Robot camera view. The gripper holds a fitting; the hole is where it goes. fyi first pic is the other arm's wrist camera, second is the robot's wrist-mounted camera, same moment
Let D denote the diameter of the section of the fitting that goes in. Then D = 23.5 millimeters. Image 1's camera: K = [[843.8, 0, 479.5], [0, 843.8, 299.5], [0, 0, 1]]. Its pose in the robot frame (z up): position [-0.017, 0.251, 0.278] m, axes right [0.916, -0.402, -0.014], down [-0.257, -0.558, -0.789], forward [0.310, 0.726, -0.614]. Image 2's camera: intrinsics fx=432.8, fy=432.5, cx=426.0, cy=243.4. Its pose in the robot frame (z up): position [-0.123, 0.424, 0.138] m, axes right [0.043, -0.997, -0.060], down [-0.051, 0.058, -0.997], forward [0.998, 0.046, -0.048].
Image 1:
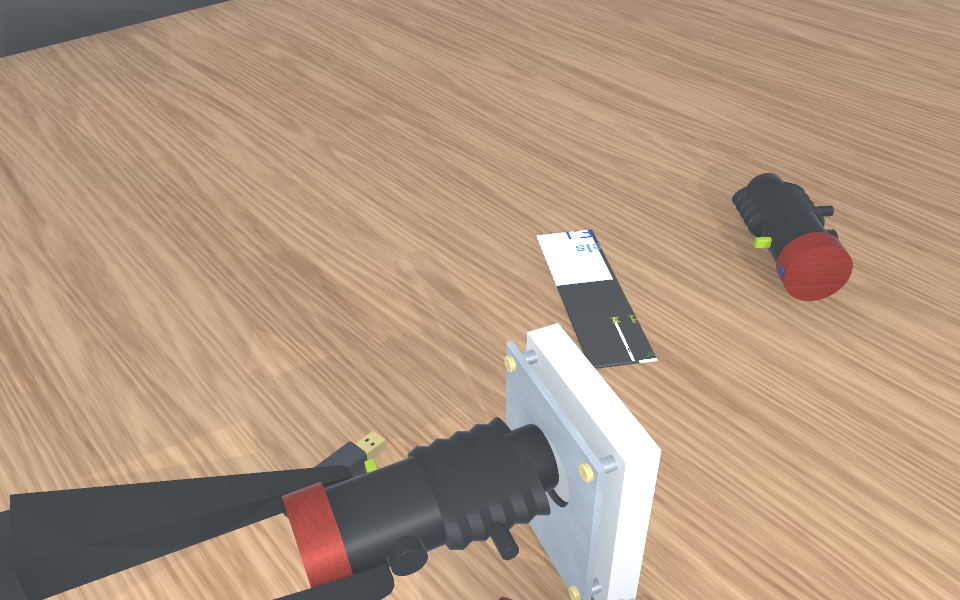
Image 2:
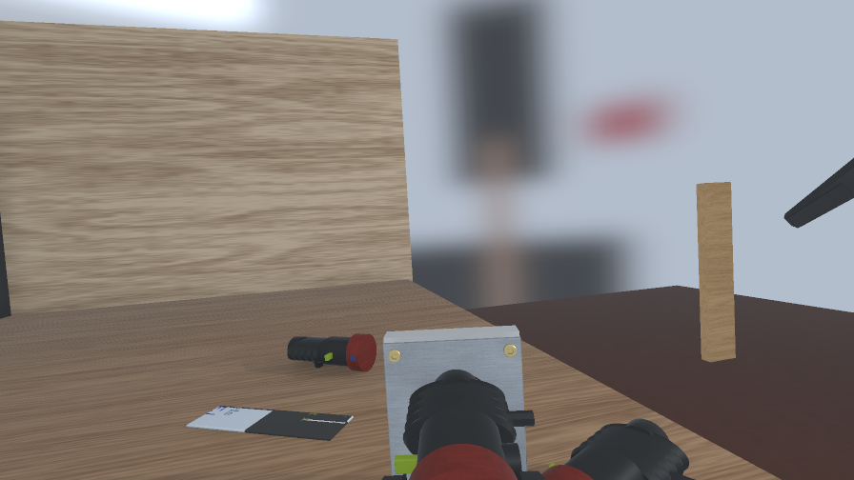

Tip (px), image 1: (543,455)
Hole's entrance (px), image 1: (550,469)
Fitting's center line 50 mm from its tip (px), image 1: (407,507)
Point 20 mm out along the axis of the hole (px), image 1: (497,487)
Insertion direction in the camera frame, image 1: [0.92, -0.26, 0.31]
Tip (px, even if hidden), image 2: (456,392)
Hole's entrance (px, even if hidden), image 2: (462,401)
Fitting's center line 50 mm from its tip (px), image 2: (460,453)
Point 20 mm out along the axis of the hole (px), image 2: (464,420)
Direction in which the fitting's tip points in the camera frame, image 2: [0.04, -0.10, 0.99]
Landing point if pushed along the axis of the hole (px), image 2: (456,391)
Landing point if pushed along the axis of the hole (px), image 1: (547,453)

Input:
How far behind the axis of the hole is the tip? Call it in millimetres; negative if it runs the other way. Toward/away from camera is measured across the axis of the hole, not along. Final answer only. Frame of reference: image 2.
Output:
-5

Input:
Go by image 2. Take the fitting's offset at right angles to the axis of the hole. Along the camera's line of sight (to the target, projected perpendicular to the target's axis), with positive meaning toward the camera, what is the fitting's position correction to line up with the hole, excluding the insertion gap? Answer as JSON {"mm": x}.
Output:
{"mm": -5}

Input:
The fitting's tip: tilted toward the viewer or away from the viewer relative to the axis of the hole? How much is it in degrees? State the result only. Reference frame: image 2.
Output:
Toward, 3°

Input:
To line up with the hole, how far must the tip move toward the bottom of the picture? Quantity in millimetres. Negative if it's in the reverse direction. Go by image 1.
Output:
5

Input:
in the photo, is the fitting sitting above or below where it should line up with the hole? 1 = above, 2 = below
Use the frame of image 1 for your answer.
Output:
1
